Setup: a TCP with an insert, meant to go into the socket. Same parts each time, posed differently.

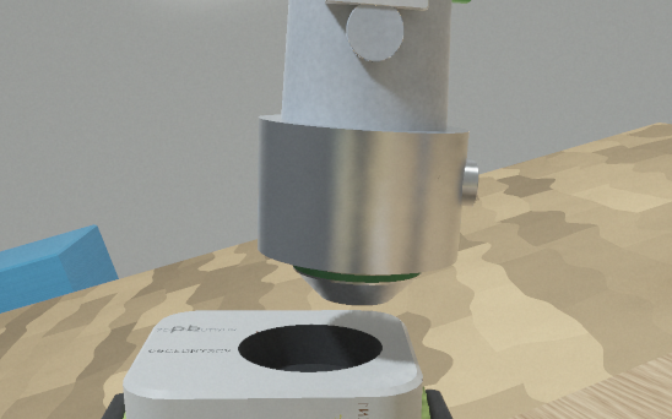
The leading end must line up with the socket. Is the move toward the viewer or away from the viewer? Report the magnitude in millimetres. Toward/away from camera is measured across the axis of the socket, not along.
1.6 mm toward
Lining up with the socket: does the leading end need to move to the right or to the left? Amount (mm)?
6.5 mm left
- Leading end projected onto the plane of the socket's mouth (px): (355, 342)

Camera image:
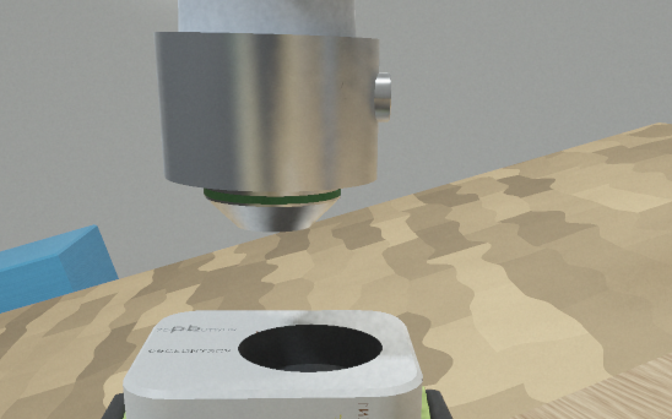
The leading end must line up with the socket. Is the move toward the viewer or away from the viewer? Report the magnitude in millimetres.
0.7 mm toward
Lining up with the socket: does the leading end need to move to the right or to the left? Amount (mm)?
4.8 mm right
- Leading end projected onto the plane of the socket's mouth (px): (277, 345)

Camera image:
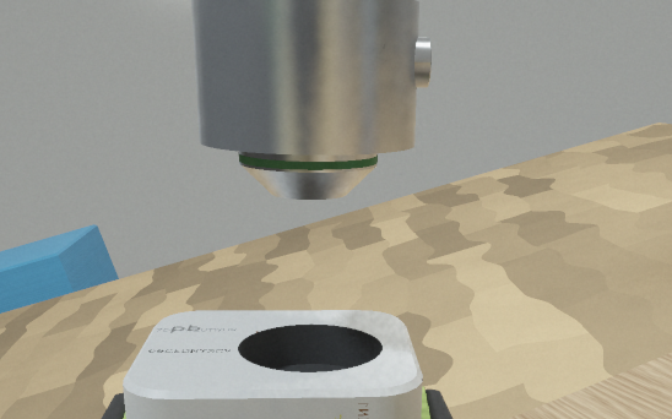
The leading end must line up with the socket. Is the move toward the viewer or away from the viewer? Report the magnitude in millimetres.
0.0 mm
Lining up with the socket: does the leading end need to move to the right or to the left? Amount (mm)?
0.0 mm
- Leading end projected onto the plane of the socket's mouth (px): (310, 346)

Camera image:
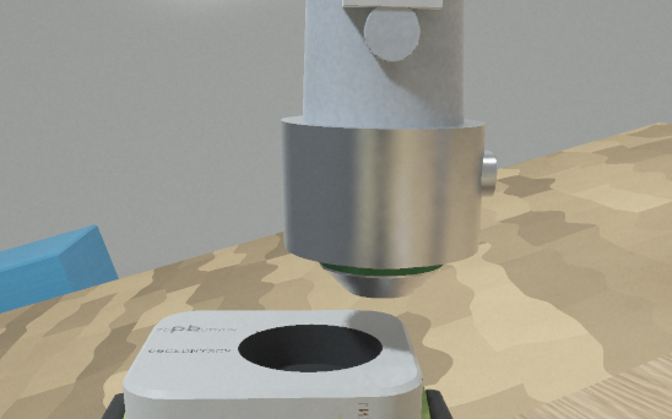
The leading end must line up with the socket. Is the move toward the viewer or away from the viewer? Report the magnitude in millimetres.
5.2 mm toward
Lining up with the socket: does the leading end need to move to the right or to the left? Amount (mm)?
10.2 mm left
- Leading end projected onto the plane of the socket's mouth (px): (380, 335)

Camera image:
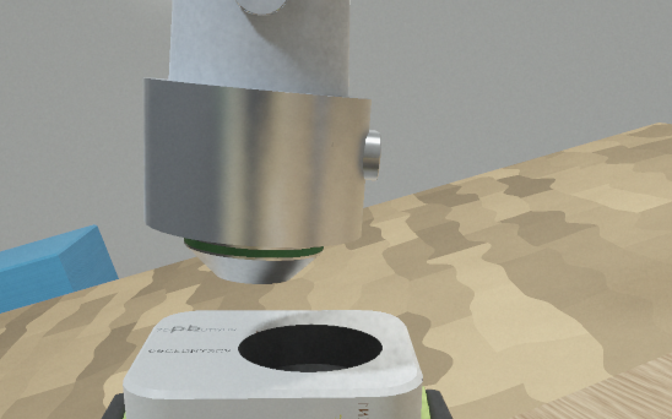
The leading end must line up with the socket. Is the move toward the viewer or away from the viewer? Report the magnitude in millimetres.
3.2 mm away
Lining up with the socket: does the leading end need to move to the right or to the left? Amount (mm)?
7.7 mm right
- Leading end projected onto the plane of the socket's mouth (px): (256, 355)

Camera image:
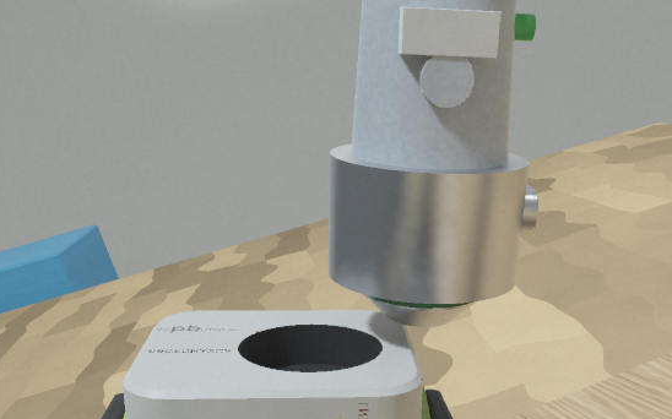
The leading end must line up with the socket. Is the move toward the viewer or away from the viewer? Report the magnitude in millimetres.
7.7 mm toward
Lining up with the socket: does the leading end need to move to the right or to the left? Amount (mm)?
16.1 mm left
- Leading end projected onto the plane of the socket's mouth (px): (418, 331)

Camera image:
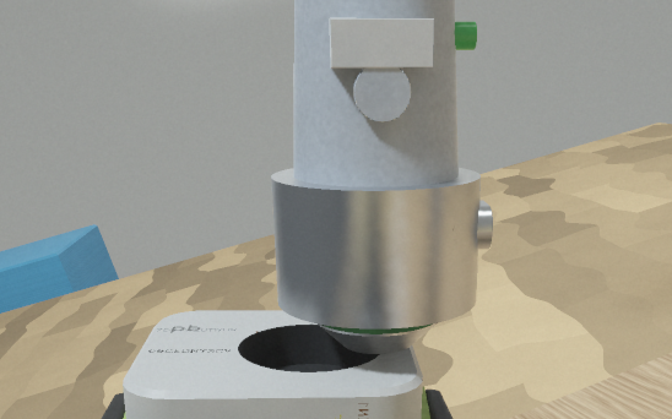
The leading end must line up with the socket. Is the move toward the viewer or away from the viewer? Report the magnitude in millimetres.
0.2 mm toward
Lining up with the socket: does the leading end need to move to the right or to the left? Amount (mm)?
9.7 mm left
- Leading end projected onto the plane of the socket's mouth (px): (377, 346)

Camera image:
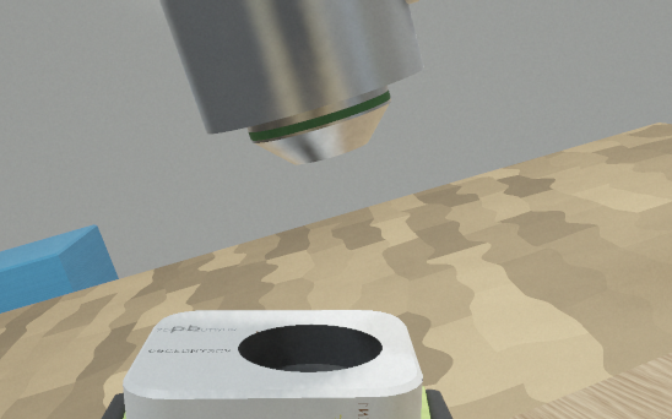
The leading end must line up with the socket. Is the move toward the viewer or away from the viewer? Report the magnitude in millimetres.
4.4 mm away
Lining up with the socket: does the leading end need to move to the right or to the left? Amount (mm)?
2.9 mm left
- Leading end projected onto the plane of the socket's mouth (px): (331, 356)
